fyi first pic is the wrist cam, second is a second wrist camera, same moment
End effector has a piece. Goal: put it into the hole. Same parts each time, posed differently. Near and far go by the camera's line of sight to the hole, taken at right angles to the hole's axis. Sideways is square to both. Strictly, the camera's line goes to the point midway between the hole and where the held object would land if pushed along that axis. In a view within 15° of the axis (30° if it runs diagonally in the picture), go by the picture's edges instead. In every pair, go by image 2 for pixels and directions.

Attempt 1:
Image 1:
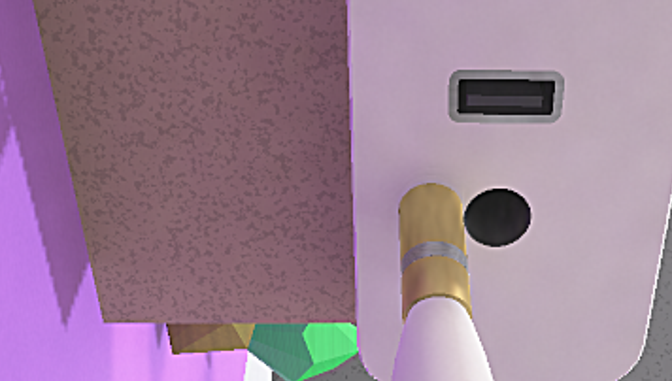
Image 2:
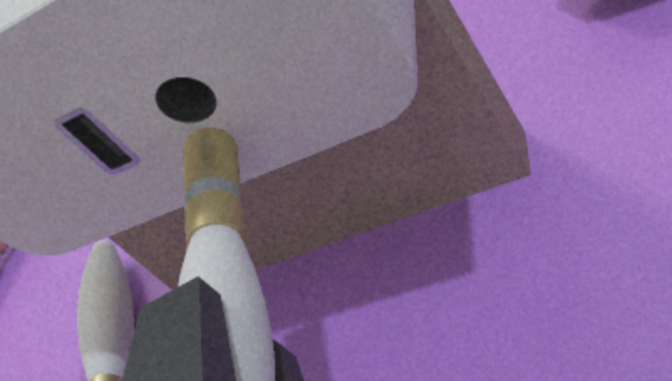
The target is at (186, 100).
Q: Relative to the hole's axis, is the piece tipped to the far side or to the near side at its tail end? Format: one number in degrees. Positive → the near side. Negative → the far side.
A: 7
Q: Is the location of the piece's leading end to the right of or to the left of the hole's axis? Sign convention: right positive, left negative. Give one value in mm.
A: 4.6
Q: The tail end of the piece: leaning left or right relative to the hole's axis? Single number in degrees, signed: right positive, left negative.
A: 7
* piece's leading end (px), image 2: (209, 147)

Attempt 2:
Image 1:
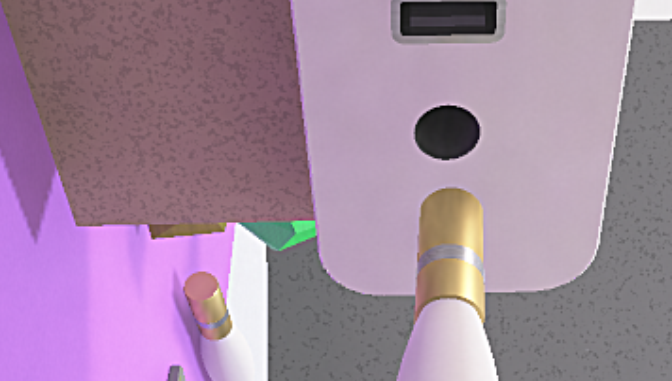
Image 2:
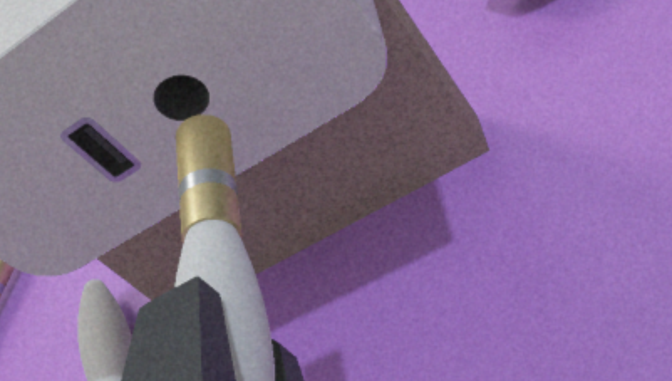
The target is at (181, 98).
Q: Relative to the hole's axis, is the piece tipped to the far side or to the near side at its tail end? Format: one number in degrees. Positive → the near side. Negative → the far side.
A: -4
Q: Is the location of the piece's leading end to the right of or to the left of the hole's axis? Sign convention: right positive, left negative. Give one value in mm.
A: 3.2
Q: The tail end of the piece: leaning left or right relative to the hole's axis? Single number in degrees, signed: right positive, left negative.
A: 1
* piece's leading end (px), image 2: (203, 134)

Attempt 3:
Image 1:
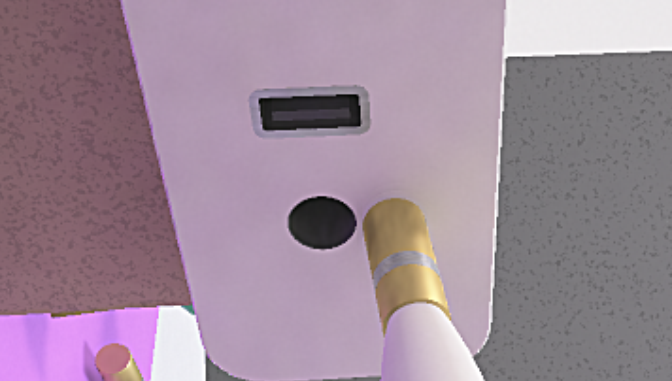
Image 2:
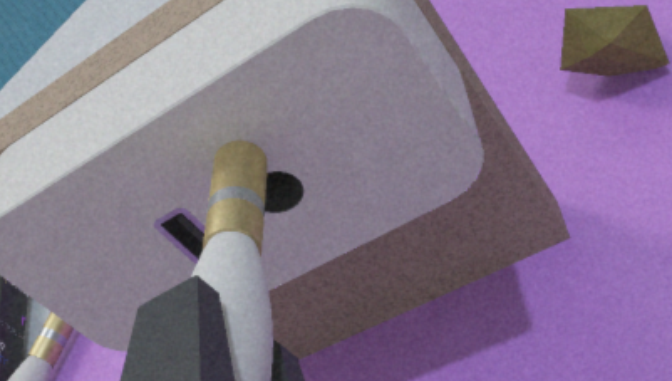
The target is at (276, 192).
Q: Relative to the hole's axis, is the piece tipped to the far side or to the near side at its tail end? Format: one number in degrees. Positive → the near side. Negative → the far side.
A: 3
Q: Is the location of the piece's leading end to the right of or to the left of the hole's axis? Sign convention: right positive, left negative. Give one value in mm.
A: -5.5
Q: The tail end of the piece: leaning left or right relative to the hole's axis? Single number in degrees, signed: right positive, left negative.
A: -5
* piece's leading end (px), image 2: (240, 161)

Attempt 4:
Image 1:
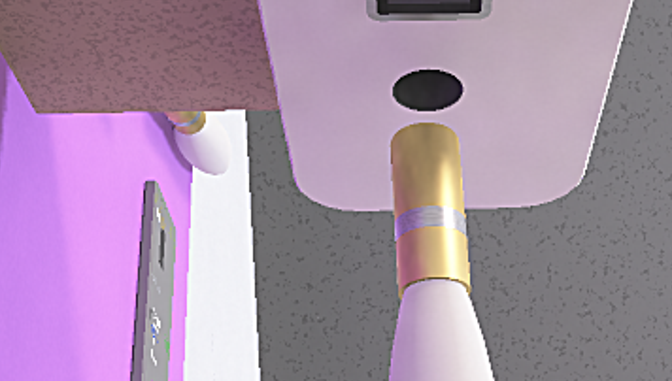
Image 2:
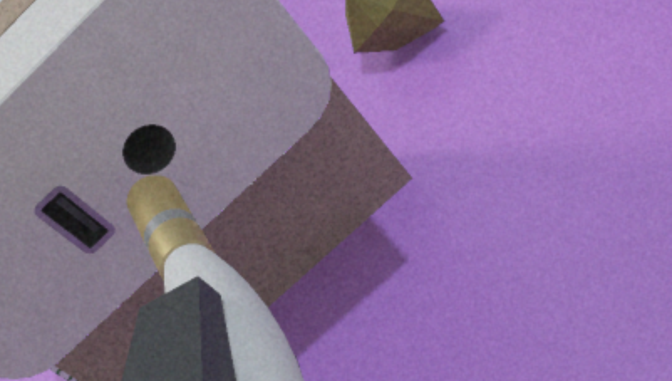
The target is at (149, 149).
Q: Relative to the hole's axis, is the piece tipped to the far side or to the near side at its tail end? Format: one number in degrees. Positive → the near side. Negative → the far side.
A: 1
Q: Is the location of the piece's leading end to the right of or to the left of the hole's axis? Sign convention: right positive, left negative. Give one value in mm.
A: -3.6
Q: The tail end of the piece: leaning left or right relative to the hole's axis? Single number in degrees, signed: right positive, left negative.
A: 0
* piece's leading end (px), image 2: (151, 197)

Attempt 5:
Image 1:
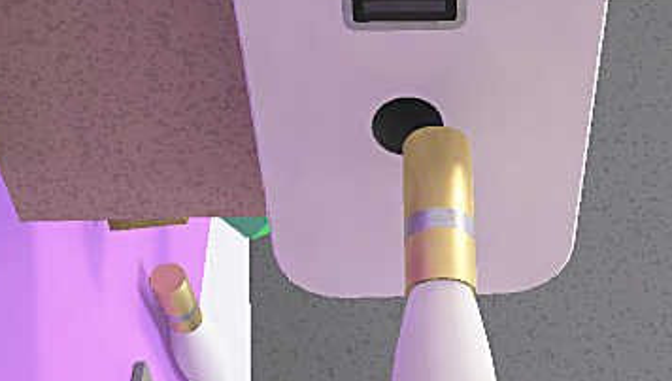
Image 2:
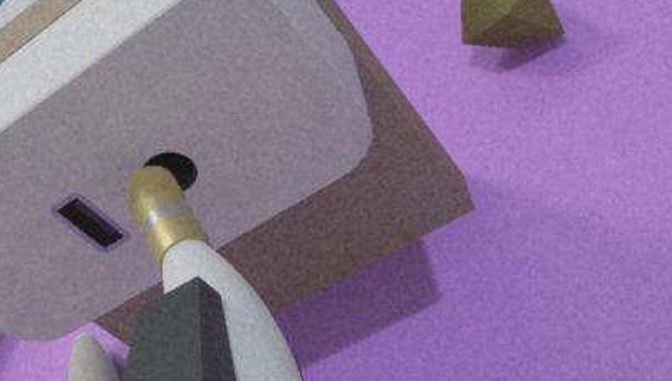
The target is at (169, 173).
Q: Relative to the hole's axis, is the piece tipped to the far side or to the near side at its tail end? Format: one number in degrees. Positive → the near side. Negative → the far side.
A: 10
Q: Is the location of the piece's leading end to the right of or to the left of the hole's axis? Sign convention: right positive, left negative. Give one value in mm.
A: -3.3
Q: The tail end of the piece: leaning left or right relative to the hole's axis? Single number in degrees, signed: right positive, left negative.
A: 14
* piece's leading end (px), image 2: (149, 188)
